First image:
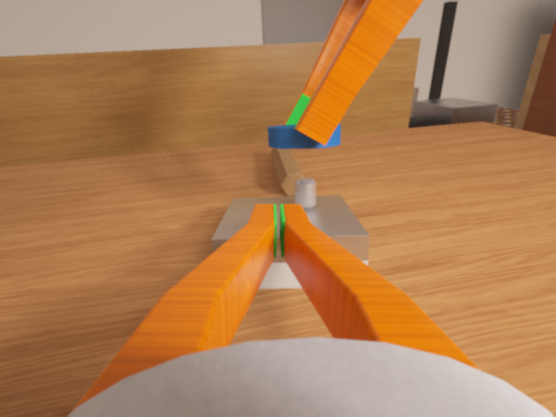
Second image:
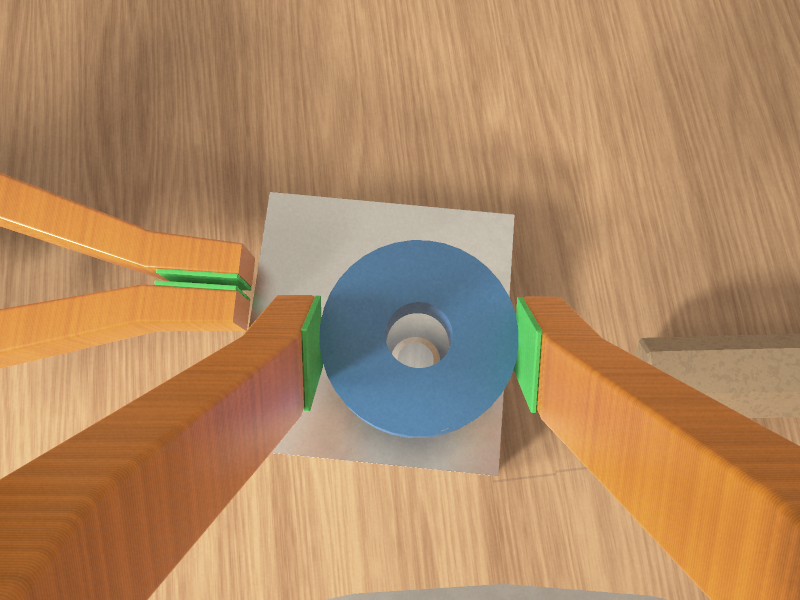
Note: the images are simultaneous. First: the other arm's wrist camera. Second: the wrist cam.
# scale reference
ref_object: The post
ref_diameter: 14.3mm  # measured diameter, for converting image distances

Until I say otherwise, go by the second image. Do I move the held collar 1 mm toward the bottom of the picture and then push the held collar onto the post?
Yes. It's already straight, so go ahead.
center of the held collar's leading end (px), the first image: (303, 144)
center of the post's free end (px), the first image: (305, 179)
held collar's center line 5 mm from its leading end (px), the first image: (303, 136)
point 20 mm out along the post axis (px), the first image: (304, 149)
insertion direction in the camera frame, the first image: [0.04, 0.96, 0.29]
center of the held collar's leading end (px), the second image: (417, 343)
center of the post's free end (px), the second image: (415, 360)
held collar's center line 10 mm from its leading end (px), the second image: (418, 336)
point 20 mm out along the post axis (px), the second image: (417, 348)
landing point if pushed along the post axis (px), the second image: (415, 358)
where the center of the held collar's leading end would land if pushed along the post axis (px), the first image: (304, 179)

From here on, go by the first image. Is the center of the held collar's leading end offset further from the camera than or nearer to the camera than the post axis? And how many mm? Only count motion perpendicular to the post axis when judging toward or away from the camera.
0 mm
